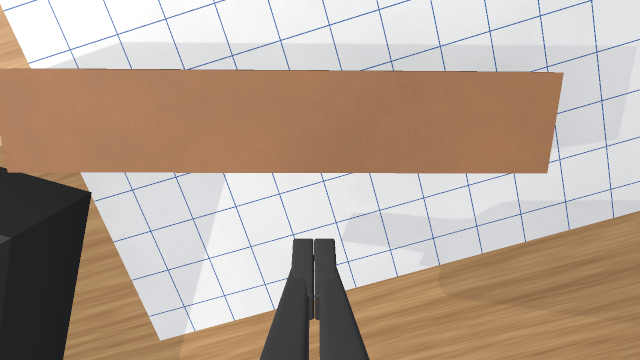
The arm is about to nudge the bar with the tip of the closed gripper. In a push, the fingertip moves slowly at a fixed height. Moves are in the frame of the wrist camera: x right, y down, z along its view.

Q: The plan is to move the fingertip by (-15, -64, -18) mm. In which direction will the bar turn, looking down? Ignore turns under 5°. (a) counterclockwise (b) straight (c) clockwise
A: b
